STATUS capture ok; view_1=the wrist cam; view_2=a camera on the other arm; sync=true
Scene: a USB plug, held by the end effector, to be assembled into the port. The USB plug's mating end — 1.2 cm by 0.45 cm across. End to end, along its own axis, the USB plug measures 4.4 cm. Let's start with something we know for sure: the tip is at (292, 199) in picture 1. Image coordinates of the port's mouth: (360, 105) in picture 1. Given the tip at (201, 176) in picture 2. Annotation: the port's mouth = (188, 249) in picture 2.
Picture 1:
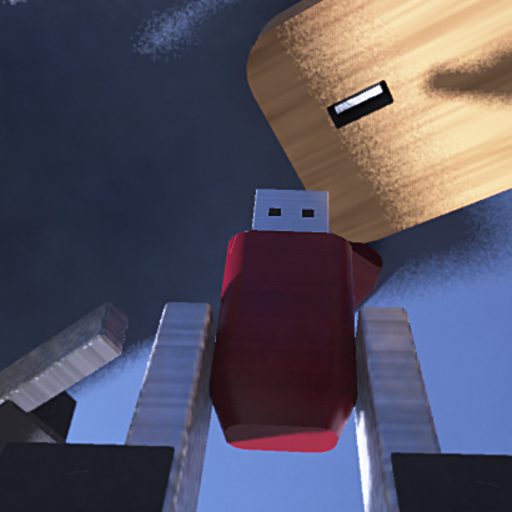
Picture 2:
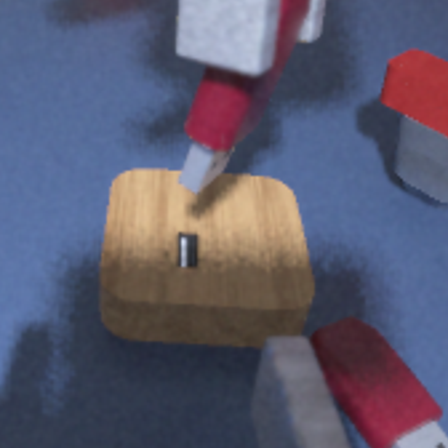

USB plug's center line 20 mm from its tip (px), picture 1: (287, 290)
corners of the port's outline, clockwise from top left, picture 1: (325, 107), (384, 78), (394, 102), (336, 129)
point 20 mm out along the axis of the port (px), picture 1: (358, 145)
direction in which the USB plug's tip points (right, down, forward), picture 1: [0.05, -0.77, 0.64]
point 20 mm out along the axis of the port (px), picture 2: (194, 180)
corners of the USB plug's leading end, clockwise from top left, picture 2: (176, 182), (205, 158), (224, 170), (196, 195)
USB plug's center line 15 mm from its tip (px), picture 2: (227, 113)
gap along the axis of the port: 29.4 mm
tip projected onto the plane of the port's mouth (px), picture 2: (189, 284)
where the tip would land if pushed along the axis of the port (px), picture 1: (307, 132)
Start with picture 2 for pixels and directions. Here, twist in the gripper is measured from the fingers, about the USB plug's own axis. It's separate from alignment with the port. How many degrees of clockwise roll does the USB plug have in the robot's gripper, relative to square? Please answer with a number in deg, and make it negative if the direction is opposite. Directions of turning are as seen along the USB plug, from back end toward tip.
0
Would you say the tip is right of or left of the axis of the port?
right
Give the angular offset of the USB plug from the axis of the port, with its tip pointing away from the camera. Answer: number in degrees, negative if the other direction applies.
2
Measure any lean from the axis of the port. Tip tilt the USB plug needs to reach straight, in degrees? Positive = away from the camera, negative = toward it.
-2°
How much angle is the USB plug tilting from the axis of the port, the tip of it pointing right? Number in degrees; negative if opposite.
-14
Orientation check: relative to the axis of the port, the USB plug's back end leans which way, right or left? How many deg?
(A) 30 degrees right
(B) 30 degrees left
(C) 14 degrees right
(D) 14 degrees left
C
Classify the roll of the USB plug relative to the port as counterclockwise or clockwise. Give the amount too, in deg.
30 degrees clockwise
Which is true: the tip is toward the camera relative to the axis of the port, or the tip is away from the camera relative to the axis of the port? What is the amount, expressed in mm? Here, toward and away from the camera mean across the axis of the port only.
11.9 mm toward
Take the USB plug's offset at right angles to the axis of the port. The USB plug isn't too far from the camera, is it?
No, it isn't.
